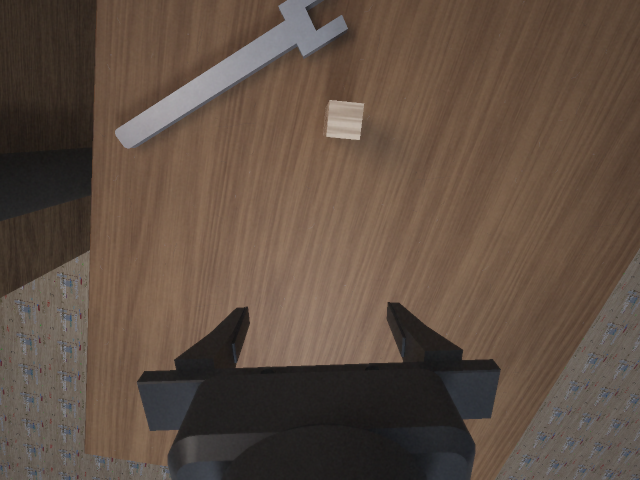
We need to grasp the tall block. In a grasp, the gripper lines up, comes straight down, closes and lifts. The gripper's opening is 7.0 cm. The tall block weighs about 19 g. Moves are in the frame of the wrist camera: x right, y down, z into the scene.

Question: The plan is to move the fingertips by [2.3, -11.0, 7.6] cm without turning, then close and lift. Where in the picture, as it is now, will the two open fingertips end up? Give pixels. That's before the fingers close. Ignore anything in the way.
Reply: [302, 144] and [395, 141]

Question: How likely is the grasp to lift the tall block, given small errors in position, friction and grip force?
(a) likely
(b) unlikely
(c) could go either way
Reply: a

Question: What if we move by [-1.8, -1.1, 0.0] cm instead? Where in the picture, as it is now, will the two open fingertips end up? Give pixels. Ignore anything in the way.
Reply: [212, 293] and [350, 288]

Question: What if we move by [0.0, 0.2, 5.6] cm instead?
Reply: [267, 298] and [369, 294]

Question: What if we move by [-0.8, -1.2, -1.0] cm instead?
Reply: [227, 295] and [374, 291]

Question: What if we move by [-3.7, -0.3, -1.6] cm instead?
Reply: [160, 315] and [314, 310]

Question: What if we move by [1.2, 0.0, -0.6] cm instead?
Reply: [270, 317] and [413, 313]

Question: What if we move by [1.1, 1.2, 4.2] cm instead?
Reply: [281, 318] and [390, 315]

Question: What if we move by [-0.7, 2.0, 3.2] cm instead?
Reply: [250, 335] and [365, 331]

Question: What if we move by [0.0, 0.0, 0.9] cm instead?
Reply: [252, 311] and [383, 306]
